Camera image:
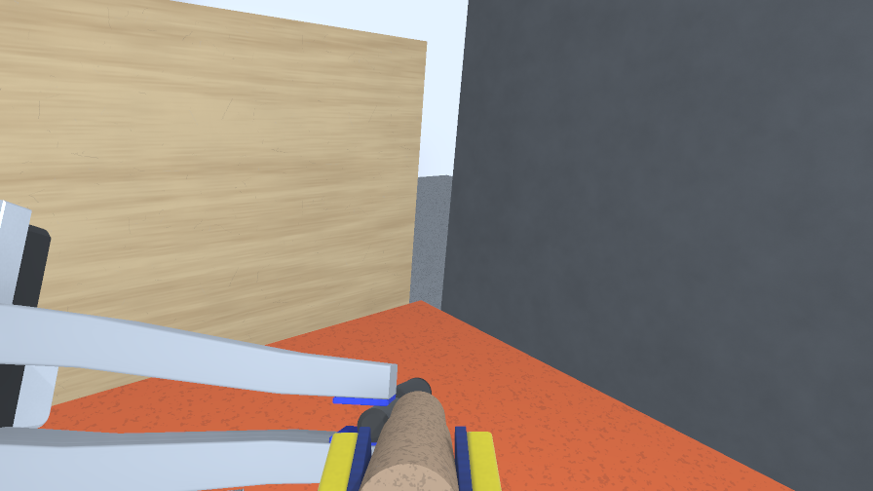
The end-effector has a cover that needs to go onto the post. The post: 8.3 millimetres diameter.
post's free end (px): (372, 426)
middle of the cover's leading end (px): (418, 418)
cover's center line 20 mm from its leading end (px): (415, 440)
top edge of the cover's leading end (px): (418, 390)
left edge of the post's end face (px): (361, 426)
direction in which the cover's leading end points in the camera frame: [-0.02, 0.10, 0.99]

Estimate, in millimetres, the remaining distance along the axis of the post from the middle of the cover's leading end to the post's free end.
Unclear from nearly end-on: probably 0 to 8 mm. A look from the side would help.
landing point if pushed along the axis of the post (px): (418, 418)

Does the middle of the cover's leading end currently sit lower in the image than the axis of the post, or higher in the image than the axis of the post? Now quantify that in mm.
1.9 mm higher

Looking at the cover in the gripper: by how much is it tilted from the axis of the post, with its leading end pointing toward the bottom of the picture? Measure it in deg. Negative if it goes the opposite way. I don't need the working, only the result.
-6.1

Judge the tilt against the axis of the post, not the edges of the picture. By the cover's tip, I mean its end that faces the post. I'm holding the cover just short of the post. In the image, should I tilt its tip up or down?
Down

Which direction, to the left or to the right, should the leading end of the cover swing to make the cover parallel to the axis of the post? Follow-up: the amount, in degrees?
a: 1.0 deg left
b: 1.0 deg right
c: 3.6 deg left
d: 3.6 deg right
d
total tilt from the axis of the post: 7.1 deg
